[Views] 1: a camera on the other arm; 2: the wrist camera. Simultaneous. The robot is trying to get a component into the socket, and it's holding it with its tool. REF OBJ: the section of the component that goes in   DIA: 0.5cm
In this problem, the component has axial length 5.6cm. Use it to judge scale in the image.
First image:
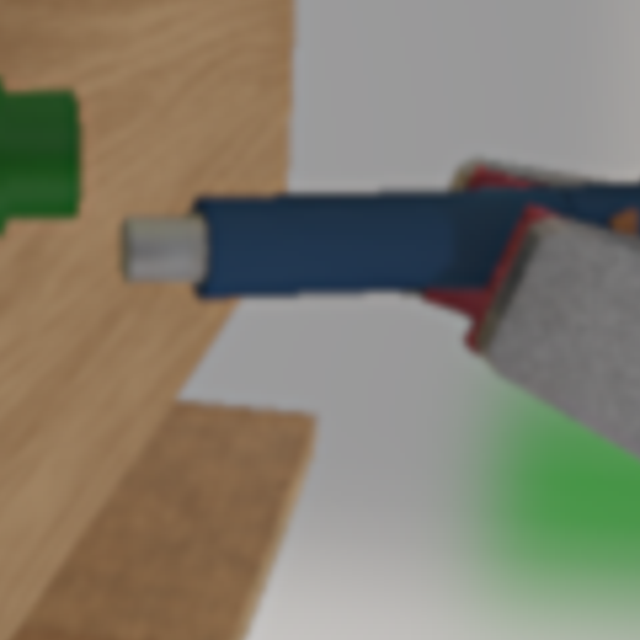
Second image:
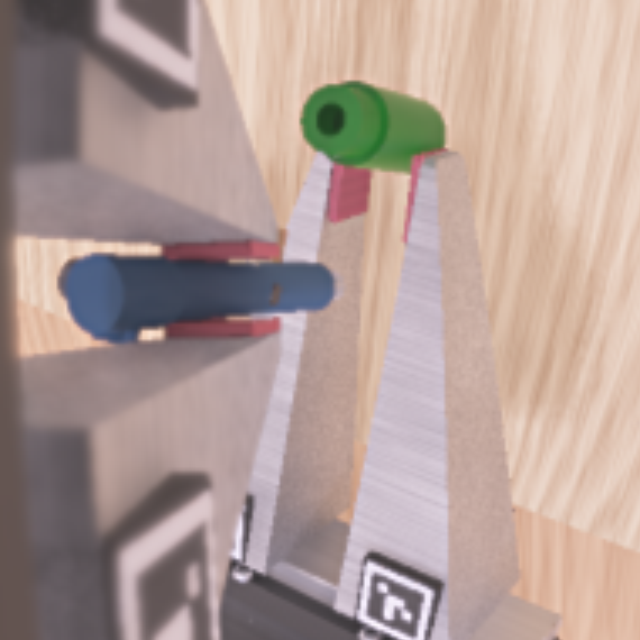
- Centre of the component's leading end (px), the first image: (124, 250)
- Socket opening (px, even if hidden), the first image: (74, 154)
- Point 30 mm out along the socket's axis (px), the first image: (388, 147)
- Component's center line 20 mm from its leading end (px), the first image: (379, 242)
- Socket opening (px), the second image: (330, 119)
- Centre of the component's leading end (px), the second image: (332, 285)
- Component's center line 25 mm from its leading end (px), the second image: (244, 288)
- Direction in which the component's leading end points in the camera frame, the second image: [0.53, -0.03, 0.85]
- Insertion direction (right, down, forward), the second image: [0.54, -0.05, 0.84]
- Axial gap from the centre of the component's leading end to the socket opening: 0.2 mm
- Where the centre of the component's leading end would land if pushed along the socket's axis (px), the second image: (332, 285)
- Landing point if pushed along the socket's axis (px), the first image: (122, 250)
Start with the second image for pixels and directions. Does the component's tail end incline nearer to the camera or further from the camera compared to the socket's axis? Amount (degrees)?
0°
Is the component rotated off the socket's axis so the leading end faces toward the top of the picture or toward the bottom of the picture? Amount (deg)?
1° down
